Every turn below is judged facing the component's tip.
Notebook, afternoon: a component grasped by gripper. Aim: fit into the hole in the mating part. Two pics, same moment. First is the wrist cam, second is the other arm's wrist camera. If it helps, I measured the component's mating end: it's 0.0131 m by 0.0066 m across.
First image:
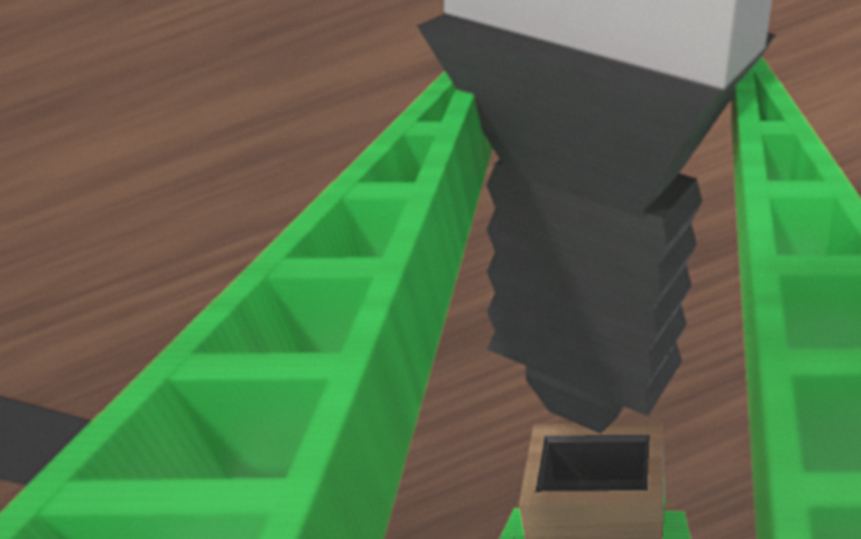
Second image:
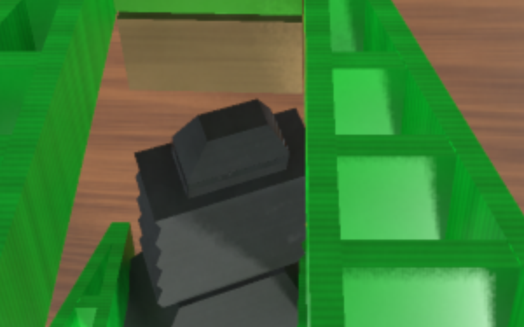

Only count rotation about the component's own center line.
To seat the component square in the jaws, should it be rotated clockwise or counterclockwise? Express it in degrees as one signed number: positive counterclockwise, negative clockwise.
-23

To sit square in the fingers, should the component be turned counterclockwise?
No
